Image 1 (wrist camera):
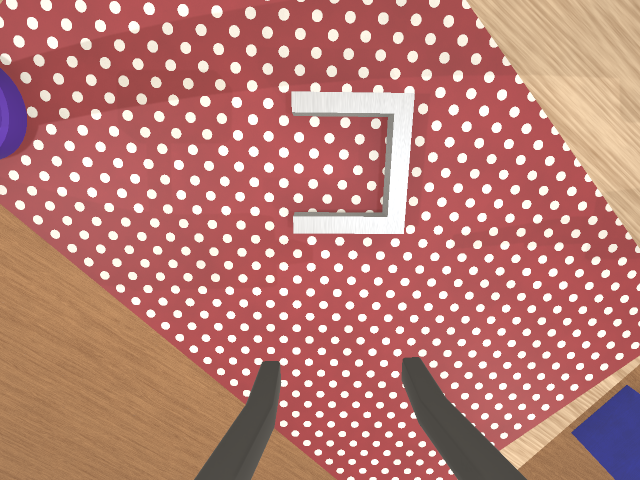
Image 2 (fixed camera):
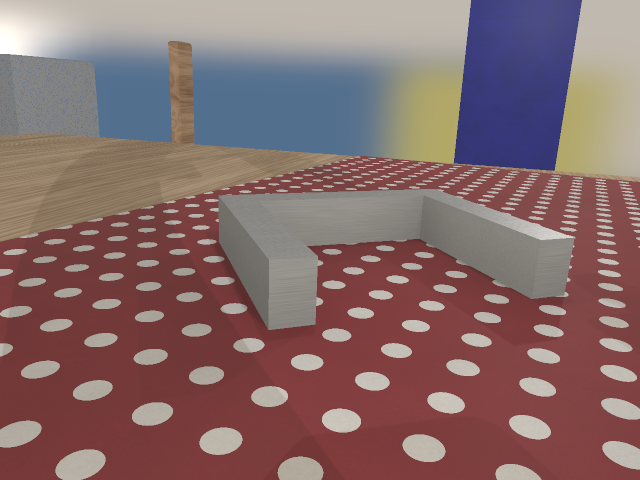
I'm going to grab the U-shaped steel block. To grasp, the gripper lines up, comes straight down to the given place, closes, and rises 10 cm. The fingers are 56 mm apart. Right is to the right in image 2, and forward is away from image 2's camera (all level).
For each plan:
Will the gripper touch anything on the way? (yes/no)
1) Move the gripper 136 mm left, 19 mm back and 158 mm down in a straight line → yes
